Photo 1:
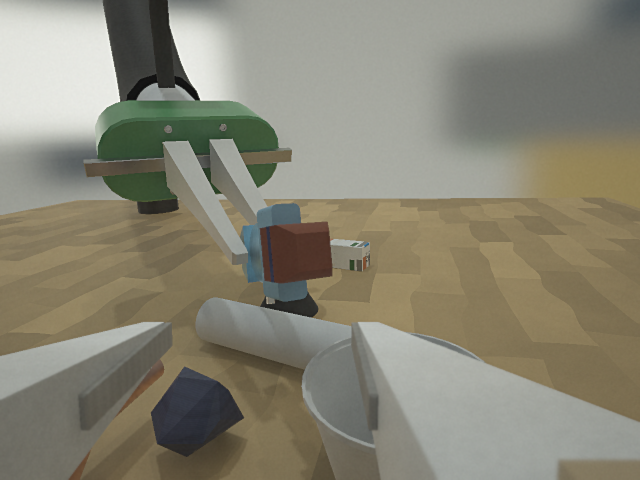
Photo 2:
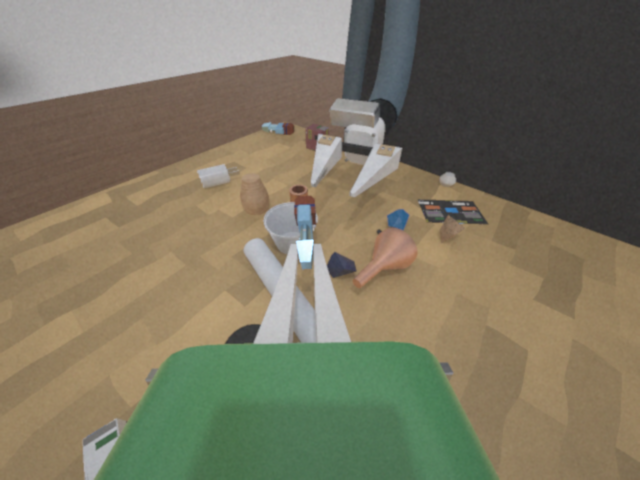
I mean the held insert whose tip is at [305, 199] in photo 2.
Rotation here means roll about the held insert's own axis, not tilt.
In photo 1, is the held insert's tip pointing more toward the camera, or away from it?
Toward

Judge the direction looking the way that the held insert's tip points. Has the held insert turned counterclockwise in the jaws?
Yes

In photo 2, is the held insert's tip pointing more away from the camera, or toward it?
Away

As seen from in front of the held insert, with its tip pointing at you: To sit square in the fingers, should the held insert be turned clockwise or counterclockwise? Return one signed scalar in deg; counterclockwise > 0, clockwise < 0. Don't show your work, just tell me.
4

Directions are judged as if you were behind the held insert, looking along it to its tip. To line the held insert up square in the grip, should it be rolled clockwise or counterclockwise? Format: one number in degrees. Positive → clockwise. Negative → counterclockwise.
4

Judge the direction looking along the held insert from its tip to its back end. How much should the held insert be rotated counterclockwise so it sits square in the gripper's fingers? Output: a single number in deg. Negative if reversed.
4
